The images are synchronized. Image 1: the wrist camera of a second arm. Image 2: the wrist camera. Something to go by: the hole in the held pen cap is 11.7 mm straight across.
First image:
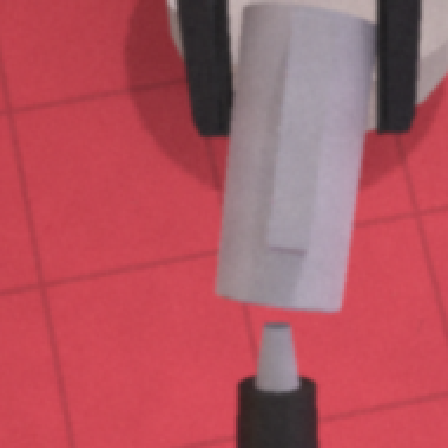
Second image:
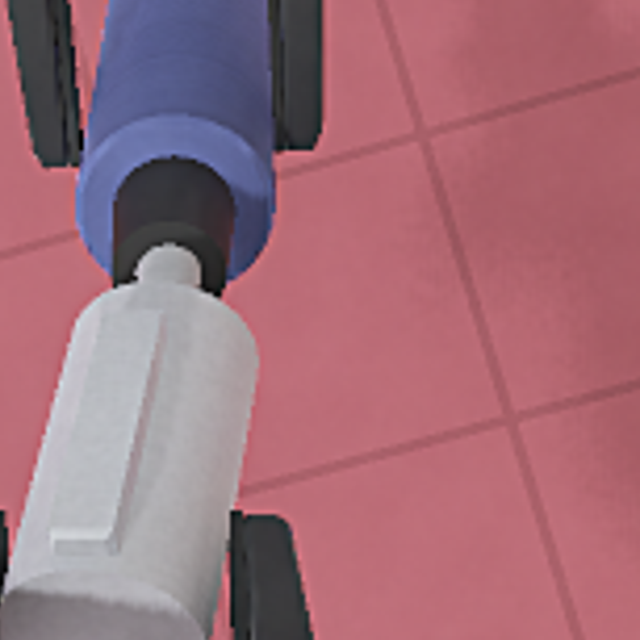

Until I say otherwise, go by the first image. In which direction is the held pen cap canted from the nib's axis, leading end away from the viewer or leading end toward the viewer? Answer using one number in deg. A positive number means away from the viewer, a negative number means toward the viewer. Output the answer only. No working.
-9

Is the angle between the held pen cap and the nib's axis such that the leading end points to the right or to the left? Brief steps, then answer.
Leading end at (277, 302)
20 mm back along its center line: (299, 117)
If it were straight, that would be at (277, 116)
The difference has a component of 22.4 px to the right
At about 9.13 px/mm, that's 22.4 / 9.13 = 2.5 mm
Its rear end leans asin(2.5 / 20) = 7° that way, so its leading end points to the left
=> Left

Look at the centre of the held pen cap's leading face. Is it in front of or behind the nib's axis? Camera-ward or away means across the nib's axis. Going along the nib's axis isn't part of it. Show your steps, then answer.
The first image: leading end at (277, 302), nib at (277, 325)
The second image: leading end at (165, 353), nib at (165, 319)
Let g be the gap along the axis, d the offset away from the first image's camera, and s the offset to the right in the first image
s ≈ 0.1 mm
In the first image it looks 2.6 mm out along the axis: 0.97 g + 0.25 d = 2.6
In the second image it looks 2.7 mm out along the axis: 0.51 g + 0.84 d + 0.15 s = 2.7
Solving: g = 2.2 mm, d = 1.9 mm
=> Behind

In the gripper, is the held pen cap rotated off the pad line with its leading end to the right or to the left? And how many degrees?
Left, 8 degrees
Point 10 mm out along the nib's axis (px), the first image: (276, 236)
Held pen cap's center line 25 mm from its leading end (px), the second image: (112, 590)
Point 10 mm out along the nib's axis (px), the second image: (159, 388)
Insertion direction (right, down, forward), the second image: [0.07, -0.64, 0.76]
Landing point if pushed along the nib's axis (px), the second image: (166, 338)
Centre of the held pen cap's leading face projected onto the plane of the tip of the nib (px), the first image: (278, 321)
